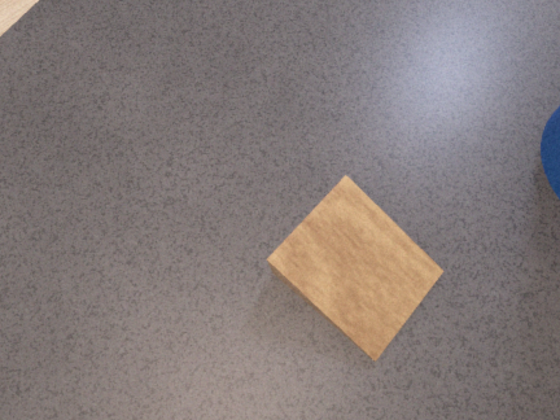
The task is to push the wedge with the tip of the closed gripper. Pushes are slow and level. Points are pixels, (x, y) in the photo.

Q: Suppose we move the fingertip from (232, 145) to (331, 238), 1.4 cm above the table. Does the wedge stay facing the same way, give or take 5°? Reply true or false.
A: true
